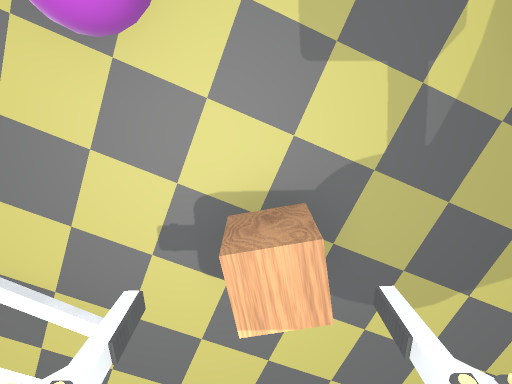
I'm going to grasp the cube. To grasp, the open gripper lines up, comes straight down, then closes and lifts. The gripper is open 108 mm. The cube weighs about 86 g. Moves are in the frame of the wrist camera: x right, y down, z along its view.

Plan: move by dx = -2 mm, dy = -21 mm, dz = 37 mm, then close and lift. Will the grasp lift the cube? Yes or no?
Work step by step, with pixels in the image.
Open fingertips: (166, 240) and (345, 237)
Their height above the table: 24 mm
Way in: clear.
The fingers overlap it by 29 mm from their tips.
Width at the pads: 54 mm
Once gripped, the pads press on it about 5° from head-on.
Weight: about 86 g
Center of mass: (275, 264), 17 mm horizontally from the middle of where it's gripped
The pads can hold that.
Answer: Yes
